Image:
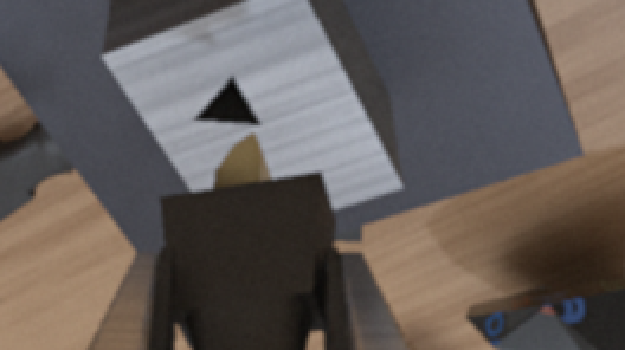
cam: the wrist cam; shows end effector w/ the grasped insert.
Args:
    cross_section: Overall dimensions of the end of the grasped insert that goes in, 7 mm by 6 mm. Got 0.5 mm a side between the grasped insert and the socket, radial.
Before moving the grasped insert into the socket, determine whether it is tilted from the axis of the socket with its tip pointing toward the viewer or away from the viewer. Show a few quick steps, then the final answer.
If it were straight, the grasped insert would be seen about 41° from end-on
It's seen about 47° from end-on
Its tail end leans 47 - 41 = 6° away from the viewer, so its tip points toward the viewer
Answer: Toward

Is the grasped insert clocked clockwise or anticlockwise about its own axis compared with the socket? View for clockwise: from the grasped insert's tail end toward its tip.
Clockwise

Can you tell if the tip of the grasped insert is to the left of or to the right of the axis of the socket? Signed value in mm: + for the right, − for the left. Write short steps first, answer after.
Tip at (249, 141), socket at (229, 107)
Gap along the axis ≈ 11.1 mm
Pushed straight in, it lands at (249, 80)
Its miss has a component of 19.7 px to the right
Scale that way ≈ 8.31 px/mm
Offset = 19.7 / 8.31 = 2.4 mm
Answer: 2.4

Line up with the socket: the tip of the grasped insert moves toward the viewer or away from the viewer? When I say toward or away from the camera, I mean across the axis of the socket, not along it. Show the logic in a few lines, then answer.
Tip at (249, 141), socket at (229, 107)
Gap along the axis ≈ 11.1 mm
Pushed straight in, it lands at (249, 80)
Its miss has a component of 26.8 px toward the viewer
Scale that way ≈ 6.51 px/mm
Offset = 26.8 / 6.51 = 4.1 mm
Answer: Away
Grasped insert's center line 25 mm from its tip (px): (249, 326)
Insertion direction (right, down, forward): [0.00, -0.64, 0.77]
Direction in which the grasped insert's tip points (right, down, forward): [0.00, -0.72, 0.69]
